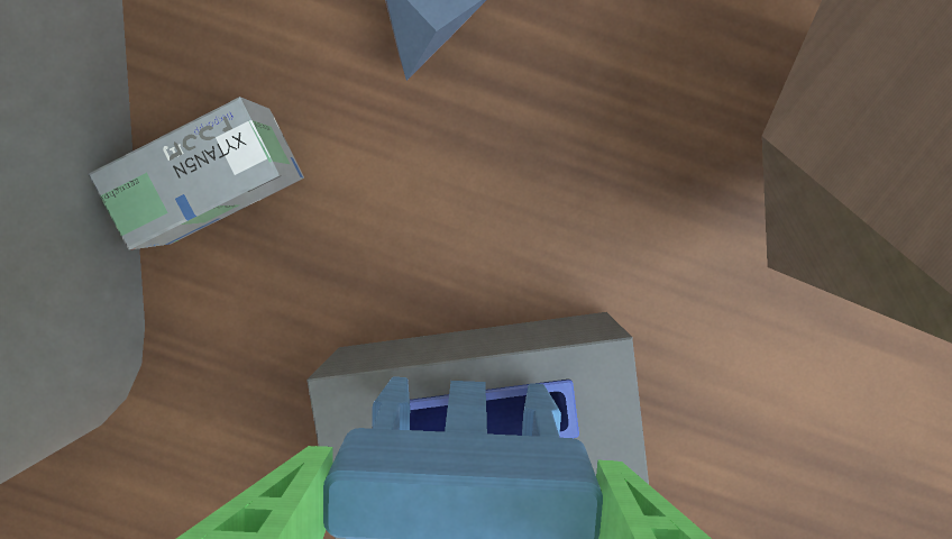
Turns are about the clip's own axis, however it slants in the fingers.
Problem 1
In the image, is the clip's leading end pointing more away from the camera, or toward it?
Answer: away
